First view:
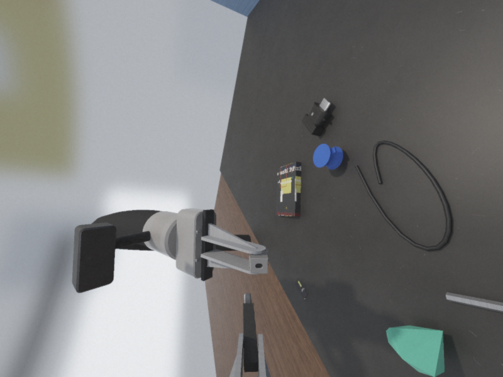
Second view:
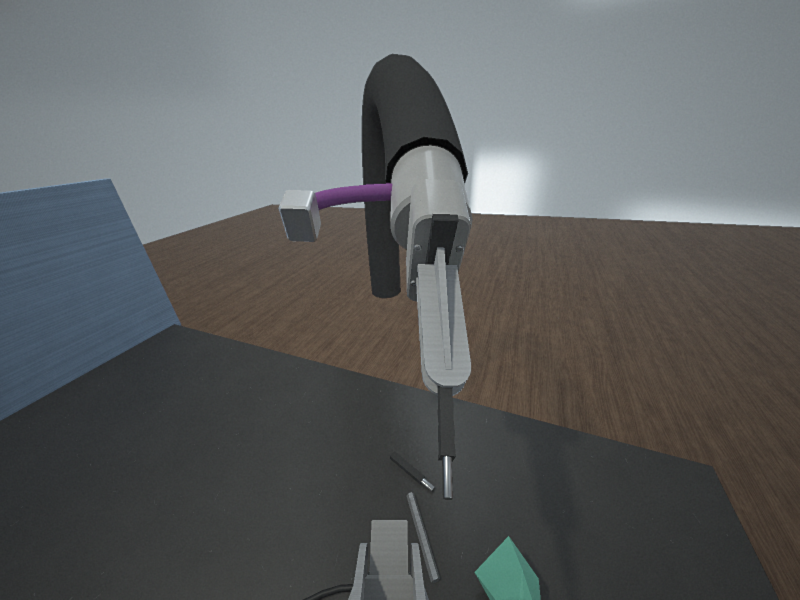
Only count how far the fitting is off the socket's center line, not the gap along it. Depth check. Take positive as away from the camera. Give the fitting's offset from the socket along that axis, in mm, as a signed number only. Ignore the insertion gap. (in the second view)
-8

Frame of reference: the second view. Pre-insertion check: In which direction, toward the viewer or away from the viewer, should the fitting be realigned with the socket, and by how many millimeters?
Away from the viewer, 8 mm

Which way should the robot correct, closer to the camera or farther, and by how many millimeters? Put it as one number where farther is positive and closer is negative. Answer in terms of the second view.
+8 mm

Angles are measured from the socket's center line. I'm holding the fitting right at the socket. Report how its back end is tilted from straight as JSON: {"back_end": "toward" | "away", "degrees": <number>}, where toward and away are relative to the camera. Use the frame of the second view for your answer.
{"back_end": "away", "degrees": 4}

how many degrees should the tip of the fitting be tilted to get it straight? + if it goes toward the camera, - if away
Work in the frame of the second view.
-4°

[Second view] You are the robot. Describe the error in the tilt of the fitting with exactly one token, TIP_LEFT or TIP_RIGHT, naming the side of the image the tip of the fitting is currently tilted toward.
TIP_LEFT

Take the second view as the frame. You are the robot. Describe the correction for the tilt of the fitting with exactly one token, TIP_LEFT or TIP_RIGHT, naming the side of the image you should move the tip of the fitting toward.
TIP_RIGHT

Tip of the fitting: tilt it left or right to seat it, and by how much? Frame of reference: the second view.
Right by 4°

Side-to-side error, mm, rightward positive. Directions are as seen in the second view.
24 mm

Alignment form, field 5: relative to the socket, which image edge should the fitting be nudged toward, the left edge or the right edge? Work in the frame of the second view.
Left edge

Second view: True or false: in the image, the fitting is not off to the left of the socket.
True
